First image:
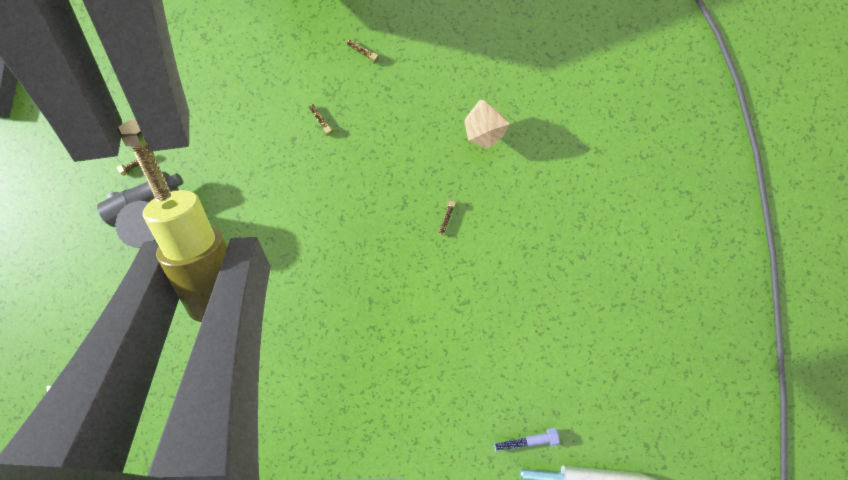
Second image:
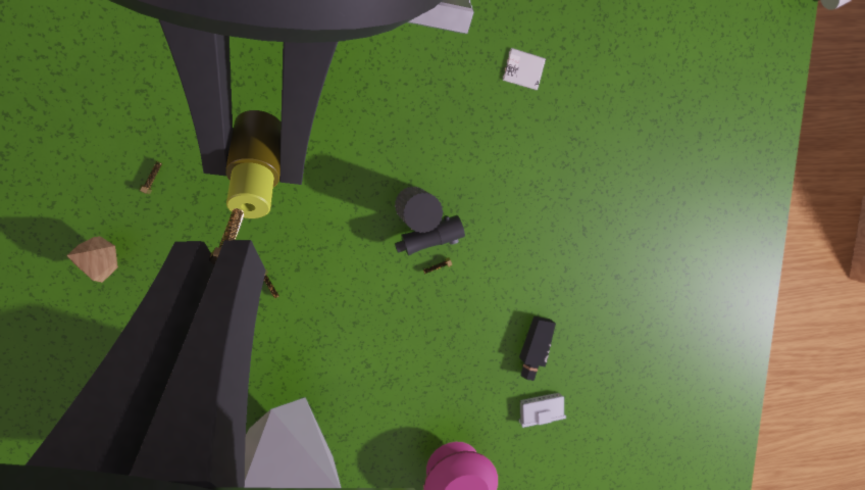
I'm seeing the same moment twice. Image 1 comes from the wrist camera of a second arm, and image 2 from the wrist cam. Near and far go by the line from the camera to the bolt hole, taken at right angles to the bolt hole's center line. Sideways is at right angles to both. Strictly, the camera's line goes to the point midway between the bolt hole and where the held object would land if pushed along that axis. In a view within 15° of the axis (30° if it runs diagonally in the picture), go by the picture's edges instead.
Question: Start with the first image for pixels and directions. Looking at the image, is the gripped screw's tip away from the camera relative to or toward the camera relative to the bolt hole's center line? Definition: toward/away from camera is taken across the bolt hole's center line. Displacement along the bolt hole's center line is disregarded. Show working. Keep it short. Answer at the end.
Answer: The first image: tip at (163, 196), bolt hole at (170, 204)
The second image: tip at (238, 212), bolt hole at (248, 207)
Let g be the gap along the axis, d the offset away from the first image's camera, and s the offset to the right in the first image
s ≈ -0.5 mm
In the first image it looks 1.8 mm out along the axis: 0.88 g + 0.48 d = 1.8
In the second image it looks -2.2 mm across the axis (right is positive): 0.65 d - 0.76 s = -2.2
Solving: g = 4.2 mm, d = -4.0 mm
=> toward

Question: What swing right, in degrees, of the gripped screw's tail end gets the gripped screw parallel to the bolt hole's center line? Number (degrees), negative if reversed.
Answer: -2

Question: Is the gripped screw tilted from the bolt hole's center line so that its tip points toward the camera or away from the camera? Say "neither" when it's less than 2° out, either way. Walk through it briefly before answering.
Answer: If it were straight, the gripped screw would be seen about 62° from end-on
It's seen about 52° from end-on
Its tail end leans 62 - 52 = 10° toward the camera, so its tip points away from the camera
=> away
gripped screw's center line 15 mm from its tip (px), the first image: (135, 132)
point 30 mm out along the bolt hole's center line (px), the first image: (100, 60)
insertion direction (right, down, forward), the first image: [0.08, 0.77, 0.63]
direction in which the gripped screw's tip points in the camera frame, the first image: [-0.04, 0.69, 0.73]
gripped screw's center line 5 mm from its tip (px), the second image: (233, 226)
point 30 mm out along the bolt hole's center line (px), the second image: (233, 311)
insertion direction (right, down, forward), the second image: [-0.07, -0.85, 0.52]
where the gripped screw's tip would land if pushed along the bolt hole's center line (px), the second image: (240, 198)
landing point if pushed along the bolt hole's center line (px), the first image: (172, 214)
